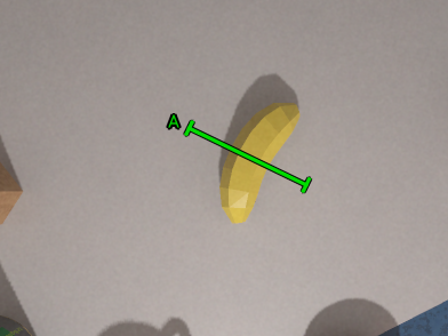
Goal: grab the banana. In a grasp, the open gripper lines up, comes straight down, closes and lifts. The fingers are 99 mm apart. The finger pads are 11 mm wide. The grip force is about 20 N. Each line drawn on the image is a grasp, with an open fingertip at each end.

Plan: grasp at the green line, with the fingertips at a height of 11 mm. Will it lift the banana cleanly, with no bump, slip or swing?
Yes
